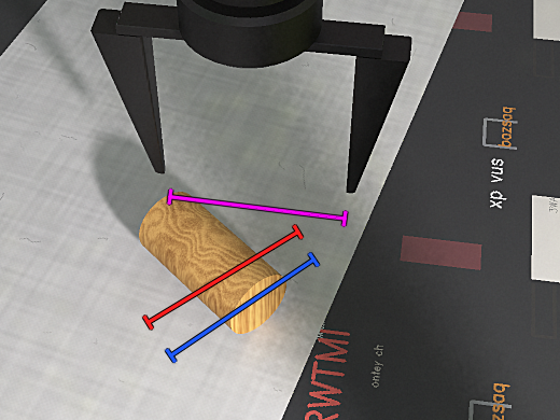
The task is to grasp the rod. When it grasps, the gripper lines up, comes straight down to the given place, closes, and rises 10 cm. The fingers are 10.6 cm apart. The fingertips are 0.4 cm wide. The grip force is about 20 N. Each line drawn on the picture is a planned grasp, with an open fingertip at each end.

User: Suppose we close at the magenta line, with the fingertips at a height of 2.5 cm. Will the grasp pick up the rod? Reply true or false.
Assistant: false
